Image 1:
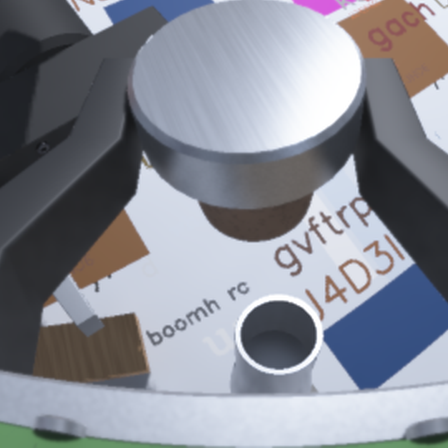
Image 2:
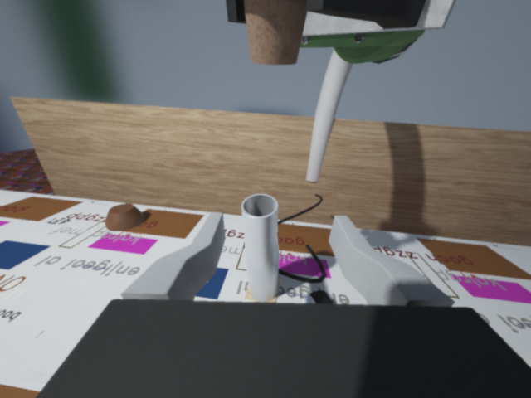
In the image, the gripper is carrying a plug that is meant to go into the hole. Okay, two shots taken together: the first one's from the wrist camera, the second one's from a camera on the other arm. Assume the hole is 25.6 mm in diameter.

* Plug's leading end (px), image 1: [255, 194]
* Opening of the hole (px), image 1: [279, 333]
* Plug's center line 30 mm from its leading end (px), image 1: [246, 78]
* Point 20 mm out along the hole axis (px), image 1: [282, 312]
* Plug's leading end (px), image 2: [273, 62]
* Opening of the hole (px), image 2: [259, 204]
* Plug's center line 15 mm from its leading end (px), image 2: [275, 16]
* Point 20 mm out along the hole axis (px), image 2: [258, 183]
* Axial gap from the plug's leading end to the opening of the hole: 0.0903 m
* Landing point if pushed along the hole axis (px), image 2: [271, 207]
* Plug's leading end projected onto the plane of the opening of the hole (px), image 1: [251, 345]
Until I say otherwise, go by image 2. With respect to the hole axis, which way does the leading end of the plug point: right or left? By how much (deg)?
Left, 2°
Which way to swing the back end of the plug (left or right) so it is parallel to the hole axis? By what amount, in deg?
Left, 2°
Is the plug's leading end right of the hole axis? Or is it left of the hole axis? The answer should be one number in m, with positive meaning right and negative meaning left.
0.0095
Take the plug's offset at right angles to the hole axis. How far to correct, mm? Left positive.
9.5 mm
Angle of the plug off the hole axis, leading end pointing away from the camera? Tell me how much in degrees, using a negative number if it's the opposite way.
3
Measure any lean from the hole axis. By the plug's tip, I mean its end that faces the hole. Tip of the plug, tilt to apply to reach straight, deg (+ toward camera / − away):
3°
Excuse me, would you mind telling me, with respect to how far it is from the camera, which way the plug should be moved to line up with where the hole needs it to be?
Farther from the camera
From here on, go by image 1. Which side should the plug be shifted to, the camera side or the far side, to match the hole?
The far side, 5.0 mm.
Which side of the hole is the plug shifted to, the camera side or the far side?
The camera side, 5.0 mm.
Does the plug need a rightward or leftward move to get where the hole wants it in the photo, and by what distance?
Rightward, 8.6 mm
